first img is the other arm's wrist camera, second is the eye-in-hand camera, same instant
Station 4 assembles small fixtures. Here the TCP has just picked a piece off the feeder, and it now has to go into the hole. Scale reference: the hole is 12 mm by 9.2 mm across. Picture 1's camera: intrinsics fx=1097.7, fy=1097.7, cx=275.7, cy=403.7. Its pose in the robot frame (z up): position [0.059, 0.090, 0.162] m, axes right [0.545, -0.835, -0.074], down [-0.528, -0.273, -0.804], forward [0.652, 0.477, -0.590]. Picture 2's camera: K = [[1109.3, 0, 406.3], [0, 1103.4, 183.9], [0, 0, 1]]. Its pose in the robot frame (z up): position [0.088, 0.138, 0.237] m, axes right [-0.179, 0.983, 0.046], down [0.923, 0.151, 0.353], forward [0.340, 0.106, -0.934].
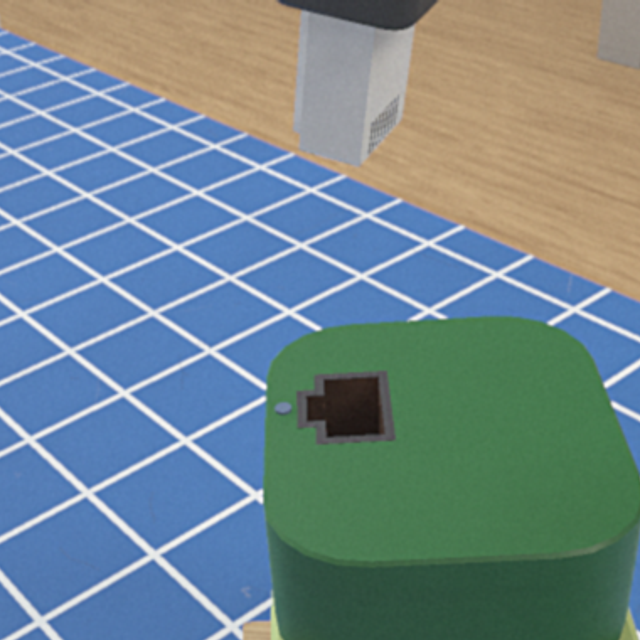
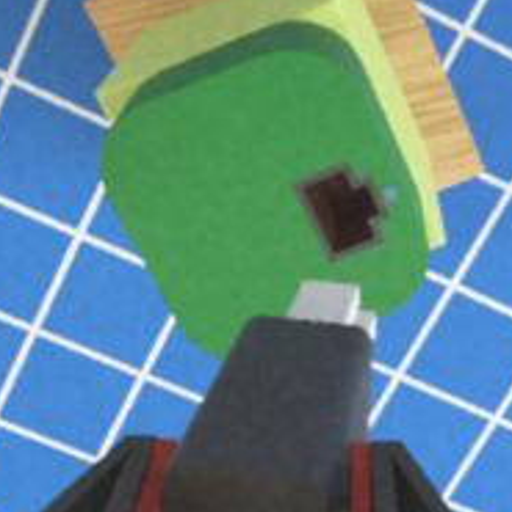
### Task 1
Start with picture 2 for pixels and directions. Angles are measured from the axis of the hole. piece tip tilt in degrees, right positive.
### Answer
9
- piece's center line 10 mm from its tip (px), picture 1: [361, 42]
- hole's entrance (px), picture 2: [339, 213]
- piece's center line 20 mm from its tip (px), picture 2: [297, 408]
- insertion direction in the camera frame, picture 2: [-0.05, -0.35, 0.93]

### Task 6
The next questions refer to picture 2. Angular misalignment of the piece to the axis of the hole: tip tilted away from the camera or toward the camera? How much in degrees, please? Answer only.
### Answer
1 deg away

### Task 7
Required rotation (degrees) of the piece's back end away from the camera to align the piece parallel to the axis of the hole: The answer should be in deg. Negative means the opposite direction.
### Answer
+1
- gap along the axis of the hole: 34.3 mm

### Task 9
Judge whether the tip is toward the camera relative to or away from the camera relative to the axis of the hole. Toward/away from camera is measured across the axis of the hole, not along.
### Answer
away

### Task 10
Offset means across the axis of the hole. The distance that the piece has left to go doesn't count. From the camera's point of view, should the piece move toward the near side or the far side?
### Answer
Toward the near side.
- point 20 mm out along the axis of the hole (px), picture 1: [347, 260]

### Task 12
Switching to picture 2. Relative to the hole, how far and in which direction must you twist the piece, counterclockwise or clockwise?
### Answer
Twist it 25° counterclockwise.

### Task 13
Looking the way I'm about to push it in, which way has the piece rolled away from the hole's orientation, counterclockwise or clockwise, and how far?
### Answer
Clockwise, 25°.
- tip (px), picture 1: [351, 136]
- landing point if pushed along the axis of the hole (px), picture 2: [334, 218]
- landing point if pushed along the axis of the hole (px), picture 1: [361, 403]
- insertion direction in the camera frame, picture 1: [0.07, 0.80, 0.59]
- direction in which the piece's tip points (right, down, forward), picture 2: [0.10, -0.32, 0.94]
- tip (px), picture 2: [330, 325]
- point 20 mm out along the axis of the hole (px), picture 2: [337, 269]
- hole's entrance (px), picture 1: [353, 406]

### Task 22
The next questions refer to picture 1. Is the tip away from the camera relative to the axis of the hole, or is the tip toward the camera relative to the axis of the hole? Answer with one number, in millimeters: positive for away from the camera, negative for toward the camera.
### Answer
+0.5
